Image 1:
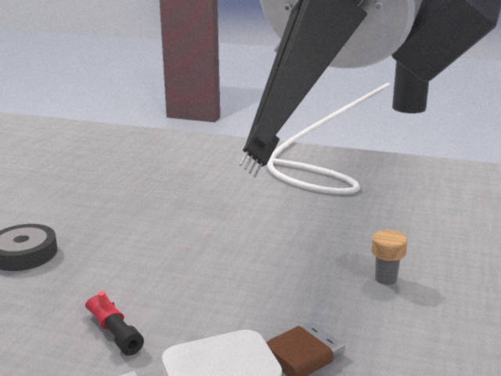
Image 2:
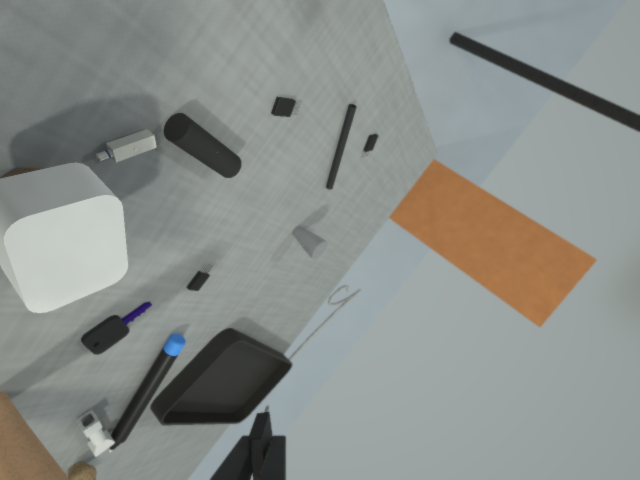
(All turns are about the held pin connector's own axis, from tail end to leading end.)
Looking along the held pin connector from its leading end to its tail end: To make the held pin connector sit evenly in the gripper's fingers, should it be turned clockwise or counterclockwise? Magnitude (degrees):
Counterclockwise, 8°
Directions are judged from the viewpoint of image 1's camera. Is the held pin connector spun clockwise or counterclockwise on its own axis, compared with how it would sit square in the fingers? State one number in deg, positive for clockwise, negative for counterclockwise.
8
